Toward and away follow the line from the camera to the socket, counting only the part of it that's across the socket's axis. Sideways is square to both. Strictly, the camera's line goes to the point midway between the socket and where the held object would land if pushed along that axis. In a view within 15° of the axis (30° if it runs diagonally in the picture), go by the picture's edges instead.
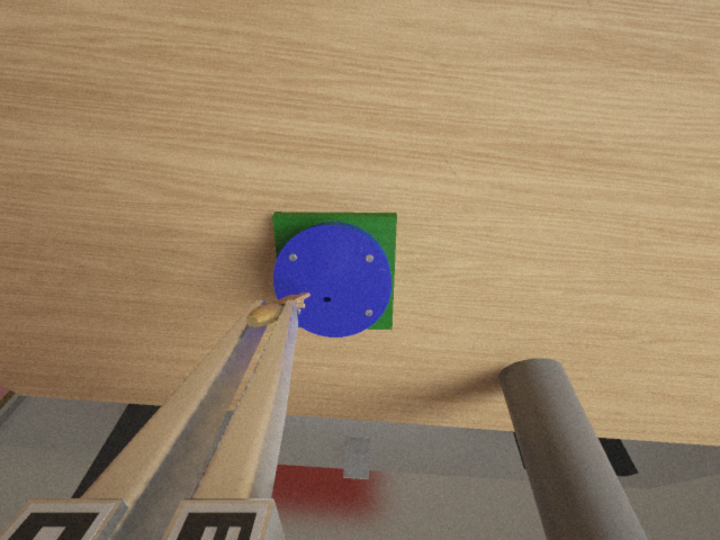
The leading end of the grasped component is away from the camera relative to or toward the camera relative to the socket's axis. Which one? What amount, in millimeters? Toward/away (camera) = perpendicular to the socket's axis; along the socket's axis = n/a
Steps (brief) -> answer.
Leading end at [306, 294], socket at [326, 299]
Gap along the axis ≈ 9.2 mm
Pushed straight in, it lands at [309, 288]
Its miss has a component of 1.8 px toward the camera
Scale that way ≈ 1.48 px/mm
Offset = 1.8 / 1.48 = 1.2 mm
So: Toward, 1.2 mm
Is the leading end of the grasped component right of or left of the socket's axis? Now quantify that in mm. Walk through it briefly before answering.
Leading end at [306, 294], socket at [326, 299]
Gap along the axis ≈ 9.2 mm
Pushed straight in, it lands at [309, 288]
Its miss has a component of 19.9 px left
Scale that way ≈ 1.63 px/mm
Offset = 19.9 / 1.63 = 12.2 mm
So: Left, 12.2 mm
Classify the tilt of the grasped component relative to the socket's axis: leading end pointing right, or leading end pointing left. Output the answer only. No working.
Right
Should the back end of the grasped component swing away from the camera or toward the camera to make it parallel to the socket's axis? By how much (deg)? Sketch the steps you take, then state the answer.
Leading end at [306, 294]
50 mm back along its center line: [269, 312]
If it were straight, that would be at [278, 337]
The difference has a component of 16.8 px toward the camera
At about 2.08 px/mm, that's 16.8 / 2.08 = 8.1 mm
Its back end leans asin(8.1 / 50) = 9° that way, so its leading end points away from the camera
So: Away, 9°
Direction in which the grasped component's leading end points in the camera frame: [0.11, -0.12, 0.99]
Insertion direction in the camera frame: [0.04, -0.34, 0.94]
